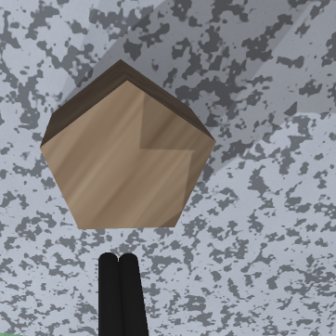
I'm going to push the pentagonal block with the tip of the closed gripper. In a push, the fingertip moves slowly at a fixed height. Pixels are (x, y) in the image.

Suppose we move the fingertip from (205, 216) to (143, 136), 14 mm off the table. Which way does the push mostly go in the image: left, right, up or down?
up

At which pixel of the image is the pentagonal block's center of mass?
(123, 148)

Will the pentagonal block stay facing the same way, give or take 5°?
No.
